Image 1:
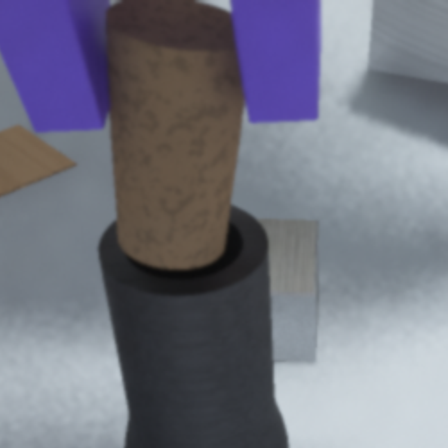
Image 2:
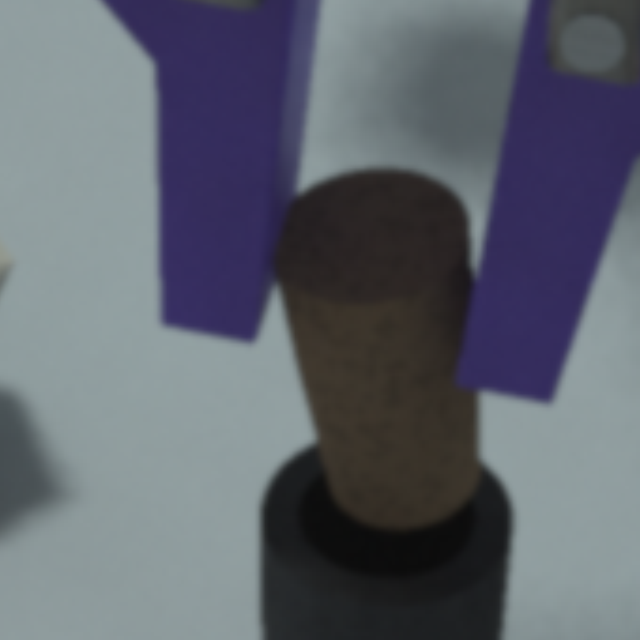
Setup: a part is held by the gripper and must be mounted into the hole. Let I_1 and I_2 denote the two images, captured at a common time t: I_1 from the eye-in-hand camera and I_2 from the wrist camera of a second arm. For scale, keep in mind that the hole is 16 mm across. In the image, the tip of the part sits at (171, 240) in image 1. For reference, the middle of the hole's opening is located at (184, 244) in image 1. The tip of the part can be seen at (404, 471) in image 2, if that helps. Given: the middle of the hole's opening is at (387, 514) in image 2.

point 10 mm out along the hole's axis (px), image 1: (176, 179)
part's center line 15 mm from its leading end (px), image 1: (176, 133)
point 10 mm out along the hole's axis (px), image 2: (390, 432)
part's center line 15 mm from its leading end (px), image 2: (387, 352)
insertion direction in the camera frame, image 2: [-0.02, 0.71, 0.71]
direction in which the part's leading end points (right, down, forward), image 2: [0.12, 0.66, 0.75]
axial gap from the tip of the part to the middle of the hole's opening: 2.7 mm
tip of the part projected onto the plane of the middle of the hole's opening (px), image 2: (403, 492)
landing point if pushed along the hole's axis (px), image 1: (173, 257)
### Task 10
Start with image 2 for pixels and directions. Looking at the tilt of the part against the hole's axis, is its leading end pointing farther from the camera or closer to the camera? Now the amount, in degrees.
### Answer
4° farther
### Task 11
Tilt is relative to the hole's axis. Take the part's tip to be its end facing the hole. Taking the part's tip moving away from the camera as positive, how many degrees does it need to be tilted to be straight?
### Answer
-4°
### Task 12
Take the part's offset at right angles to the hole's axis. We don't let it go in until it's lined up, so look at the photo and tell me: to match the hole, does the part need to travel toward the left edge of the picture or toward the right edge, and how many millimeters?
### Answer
Toward the left edge, 1.4 mm
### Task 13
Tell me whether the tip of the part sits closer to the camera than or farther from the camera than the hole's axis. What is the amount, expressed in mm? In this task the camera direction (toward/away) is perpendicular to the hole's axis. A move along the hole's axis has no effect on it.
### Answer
2.9 mm farther
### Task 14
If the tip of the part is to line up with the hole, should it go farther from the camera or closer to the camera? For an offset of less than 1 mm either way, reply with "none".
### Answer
closer
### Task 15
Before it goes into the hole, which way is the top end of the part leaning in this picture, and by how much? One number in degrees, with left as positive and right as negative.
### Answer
8°
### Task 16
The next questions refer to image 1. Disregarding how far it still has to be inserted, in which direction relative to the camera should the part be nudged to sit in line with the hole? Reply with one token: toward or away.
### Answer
away
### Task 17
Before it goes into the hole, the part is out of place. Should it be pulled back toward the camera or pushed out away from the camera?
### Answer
Pushed out
